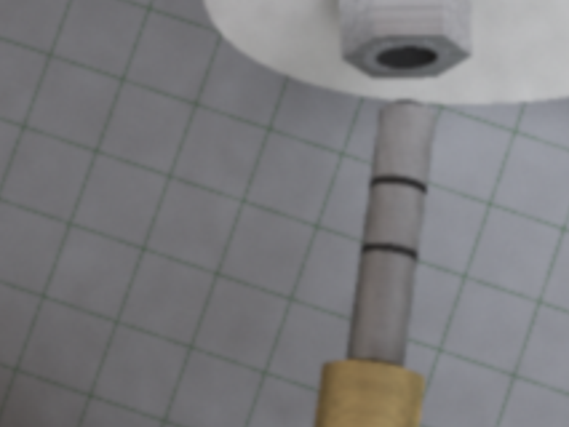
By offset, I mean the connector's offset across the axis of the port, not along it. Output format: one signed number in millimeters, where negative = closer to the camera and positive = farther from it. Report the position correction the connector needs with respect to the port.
-3
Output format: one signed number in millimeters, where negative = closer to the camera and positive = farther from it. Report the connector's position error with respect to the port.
3
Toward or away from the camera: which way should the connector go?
Toward the camera
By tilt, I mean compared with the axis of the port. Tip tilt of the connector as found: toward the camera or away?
As found, the tip is tilted 3° away from the camera.
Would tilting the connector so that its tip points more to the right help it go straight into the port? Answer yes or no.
no
